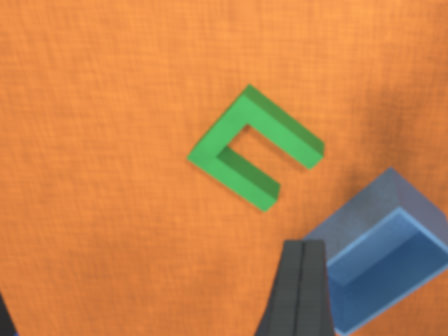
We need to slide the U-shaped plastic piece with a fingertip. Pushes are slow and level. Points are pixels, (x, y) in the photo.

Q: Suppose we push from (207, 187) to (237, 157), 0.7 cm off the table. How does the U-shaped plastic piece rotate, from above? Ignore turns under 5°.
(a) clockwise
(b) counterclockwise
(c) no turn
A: c
